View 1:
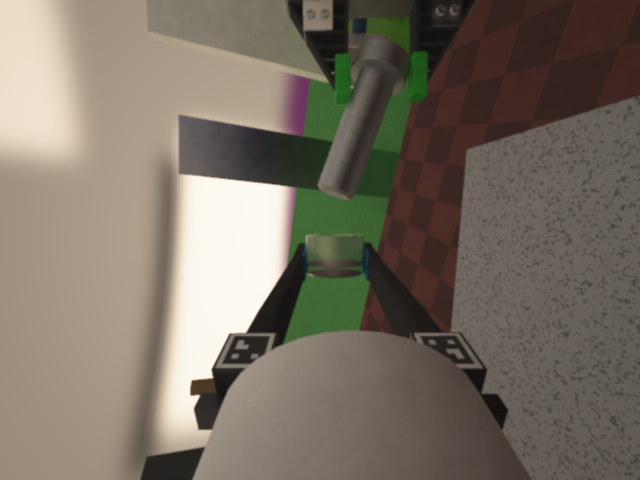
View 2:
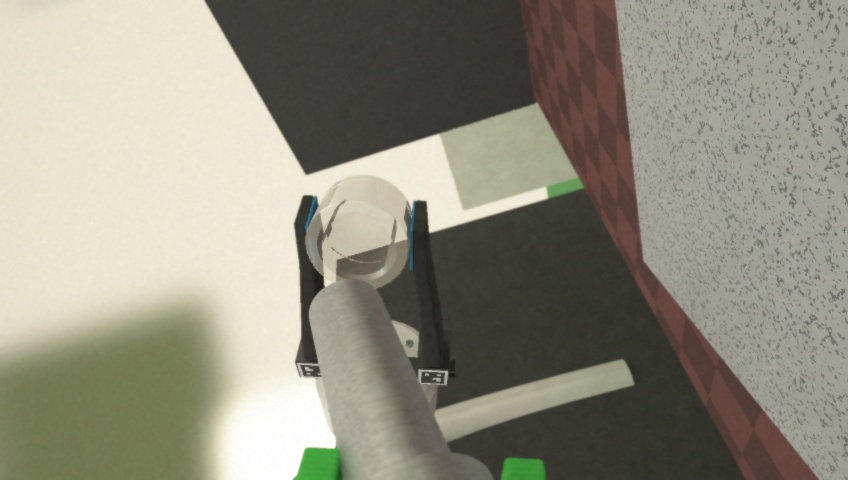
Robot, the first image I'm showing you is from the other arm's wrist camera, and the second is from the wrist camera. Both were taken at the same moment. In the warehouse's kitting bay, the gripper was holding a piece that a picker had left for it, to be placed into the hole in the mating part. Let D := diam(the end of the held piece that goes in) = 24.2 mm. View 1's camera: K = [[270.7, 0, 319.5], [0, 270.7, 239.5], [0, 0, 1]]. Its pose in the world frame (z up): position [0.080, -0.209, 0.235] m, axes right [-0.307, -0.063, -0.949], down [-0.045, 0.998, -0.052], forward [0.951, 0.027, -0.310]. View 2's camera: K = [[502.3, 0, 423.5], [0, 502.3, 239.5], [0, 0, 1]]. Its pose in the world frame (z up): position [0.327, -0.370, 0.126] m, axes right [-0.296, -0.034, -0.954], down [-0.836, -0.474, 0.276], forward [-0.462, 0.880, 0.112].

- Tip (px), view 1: [334, 194]
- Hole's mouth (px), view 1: [334, 235]
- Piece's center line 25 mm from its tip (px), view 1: [348, 156]
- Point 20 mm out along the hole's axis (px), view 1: [334, 204]
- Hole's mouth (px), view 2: [357, 248]
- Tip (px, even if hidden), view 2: [345, 307]
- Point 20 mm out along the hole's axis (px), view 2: [347, 278]
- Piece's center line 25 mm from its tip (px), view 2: [361, 355]
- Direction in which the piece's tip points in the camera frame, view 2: [-0.31, -0.44, 0.84]
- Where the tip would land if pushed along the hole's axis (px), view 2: [357, 265]
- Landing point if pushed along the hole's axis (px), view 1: [335, 235]
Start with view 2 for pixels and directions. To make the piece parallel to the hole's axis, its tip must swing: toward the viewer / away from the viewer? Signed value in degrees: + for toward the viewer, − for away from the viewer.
9
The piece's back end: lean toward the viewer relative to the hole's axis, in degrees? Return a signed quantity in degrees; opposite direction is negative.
9
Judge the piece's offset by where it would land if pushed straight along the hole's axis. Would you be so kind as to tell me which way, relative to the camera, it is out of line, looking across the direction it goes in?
Away from the camera
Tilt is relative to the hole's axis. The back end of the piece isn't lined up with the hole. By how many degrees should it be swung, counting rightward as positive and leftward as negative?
-19°
